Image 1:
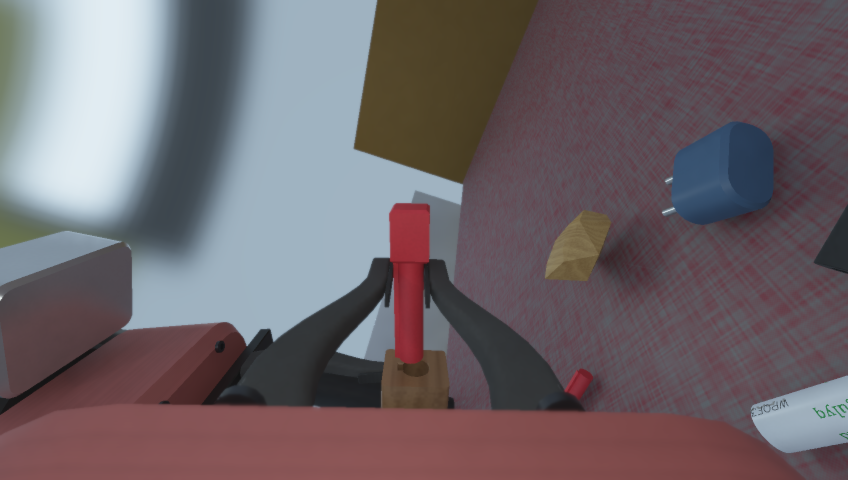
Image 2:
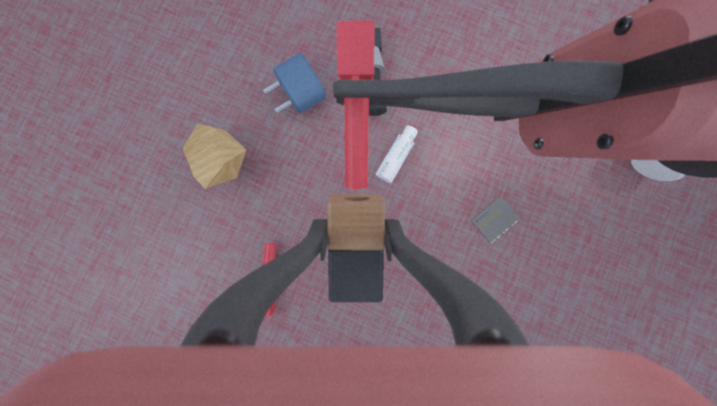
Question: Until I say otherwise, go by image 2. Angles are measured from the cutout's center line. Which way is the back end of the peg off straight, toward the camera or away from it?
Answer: Toward the camera, by 2°.

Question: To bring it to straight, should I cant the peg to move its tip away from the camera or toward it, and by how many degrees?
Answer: Tip toward the camera, 2°

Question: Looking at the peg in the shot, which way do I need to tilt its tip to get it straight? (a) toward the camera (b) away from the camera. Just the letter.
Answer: a

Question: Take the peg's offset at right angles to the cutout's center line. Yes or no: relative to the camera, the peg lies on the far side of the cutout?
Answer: No

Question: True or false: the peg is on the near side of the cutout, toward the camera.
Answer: True

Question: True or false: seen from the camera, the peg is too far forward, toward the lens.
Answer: True
